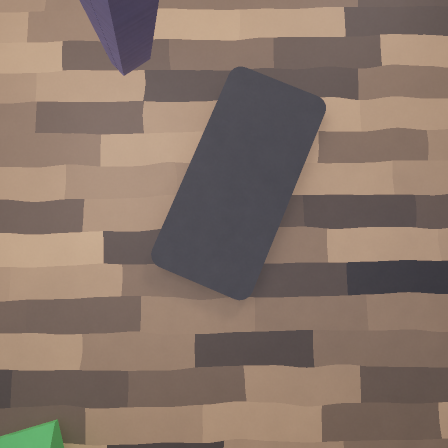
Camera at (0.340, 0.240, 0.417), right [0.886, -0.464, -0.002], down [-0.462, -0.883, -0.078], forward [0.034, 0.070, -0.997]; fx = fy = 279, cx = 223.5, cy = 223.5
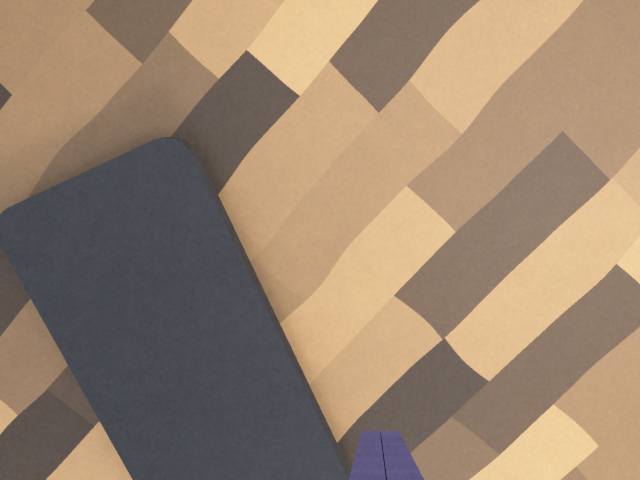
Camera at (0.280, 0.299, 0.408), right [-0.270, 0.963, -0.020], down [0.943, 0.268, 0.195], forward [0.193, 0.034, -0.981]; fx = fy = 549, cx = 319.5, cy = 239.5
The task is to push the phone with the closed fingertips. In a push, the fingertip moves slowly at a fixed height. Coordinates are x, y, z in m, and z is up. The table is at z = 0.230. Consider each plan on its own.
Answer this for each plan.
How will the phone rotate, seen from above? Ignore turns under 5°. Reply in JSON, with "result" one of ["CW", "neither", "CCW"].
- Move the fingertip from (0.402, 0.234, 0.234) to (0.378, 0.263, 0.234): {"result": "neither"}
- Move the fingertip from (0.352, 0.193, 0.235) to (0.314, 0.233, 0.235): {"result": "CW"}
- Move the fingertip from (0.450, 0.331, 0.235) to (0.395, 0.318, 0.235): {"result": "CCW"}
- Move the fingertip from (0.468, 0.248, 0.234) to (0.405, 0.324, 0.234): {"result": "CCW"}
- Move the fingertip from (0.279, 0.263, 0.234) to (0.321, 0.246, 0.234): {"result": "CCW"}
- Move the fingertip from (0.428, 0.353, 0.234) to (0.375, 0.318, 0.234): {"result": "CCW"}
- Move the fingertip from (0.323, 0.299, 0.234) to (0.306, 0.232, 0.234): {"result": "CCW"}
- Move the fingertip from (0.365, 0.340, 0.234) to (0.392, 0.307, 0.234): {"result": "CW"}
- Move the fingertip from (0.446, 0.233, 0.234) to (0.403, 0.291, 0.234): {"result": "CCW"}
